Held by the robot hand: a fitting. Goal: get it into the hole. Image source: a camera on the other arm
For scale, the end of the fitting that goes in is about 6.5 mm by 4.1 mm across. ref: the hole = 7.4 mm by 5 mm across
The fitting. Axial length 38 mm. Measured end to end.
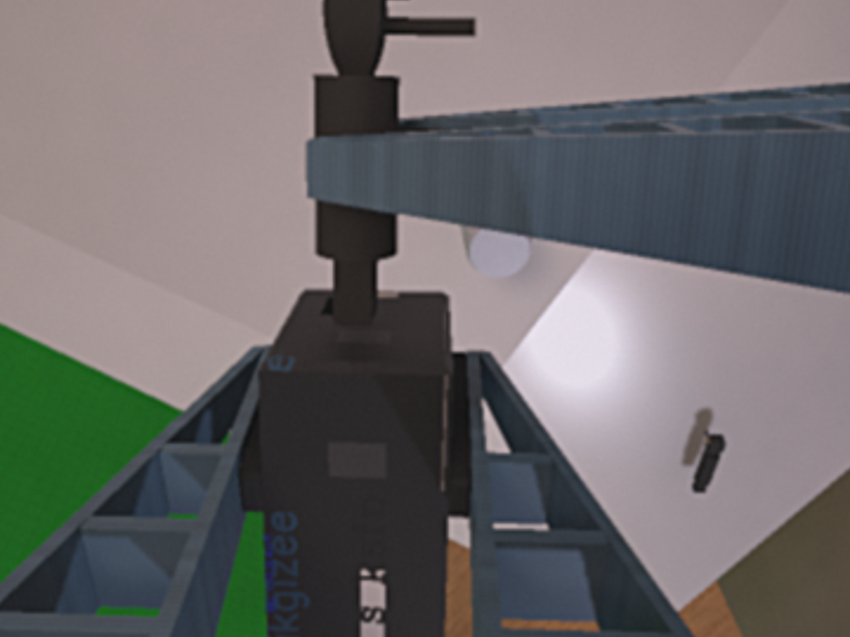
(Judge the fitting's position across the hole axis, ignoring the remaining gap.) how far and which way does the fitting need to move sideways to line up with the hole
1 mm left
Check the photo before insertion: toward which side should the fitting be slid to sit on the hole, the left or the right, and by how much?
The left, 1 mm
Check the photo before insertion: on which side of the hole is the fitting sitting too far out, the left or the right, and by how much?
The right, 1 mm
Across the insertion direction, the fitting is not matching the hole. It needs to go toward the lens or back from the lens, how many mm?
Back from the lens, 9 mm.
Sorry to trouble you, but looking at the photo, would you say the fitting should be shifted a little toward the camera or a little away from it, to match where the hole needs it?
away
